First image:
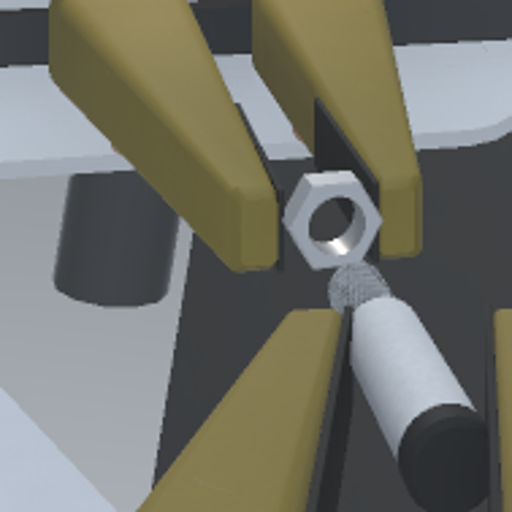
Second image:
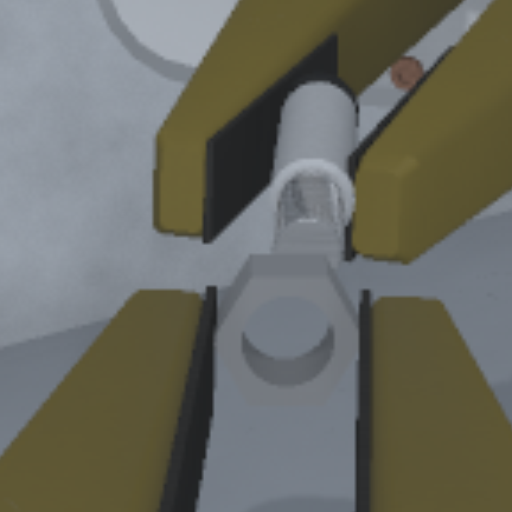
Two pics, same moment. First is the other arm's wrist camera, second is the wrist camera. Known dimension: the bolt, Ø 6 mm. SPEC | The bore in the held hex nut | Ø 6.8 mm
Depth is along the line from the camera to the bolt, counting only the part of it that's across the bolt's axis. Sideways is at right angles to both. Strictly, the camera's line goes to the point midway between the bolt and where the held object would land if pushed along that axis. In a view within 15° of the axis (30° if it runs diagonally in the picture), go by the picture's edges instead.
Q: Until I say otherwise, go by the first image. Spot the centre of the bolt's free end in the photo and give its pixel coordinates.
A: (355, 288)
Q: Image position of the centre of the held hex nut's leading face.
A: (337, 226)
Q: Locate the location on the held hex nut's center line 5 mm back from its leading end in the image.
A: (326, 213)
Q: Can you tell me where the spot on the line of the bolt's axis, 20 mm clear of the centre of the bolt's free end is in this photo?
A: (322, 228)
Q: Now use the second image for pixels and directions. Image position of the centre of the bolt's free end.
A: (307, 253)
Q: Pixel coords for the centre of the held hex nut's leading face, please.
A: (285, 314)
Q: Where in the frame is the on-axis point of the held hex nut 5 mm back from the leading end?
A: (287, 340)
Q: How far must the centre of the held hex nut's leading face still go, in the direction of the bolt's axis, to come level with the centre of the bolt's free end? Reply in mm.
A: 16.9 mm
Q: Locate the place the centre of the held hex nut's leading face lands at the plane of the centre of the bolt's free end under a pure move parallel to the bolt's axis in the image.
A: (294, 238)
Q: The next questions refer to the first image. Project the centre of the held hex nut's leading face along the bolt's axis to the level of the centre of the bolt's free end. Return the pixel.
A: (365, 275)
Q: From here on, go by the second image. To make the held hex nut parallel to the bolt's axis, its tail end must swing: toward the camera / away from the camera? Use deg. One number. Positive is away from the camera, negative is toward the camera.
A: 0
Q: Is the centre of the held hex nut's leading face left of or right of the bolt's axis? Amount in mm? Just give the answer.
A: Left, 1.2 mm
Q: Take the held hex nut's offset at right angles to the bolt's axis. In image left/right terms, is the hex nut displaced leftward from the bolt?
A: Yes
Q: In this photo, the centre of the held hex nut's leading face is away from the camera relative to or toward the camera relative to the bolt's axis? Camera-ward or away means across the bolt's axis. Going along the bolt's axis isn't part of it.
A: Toward
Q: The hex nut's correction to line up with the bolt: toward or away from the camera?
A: Away
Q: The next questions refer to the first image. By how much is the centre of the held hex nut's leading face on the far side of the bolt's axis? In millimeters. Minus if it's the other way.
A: -0.5
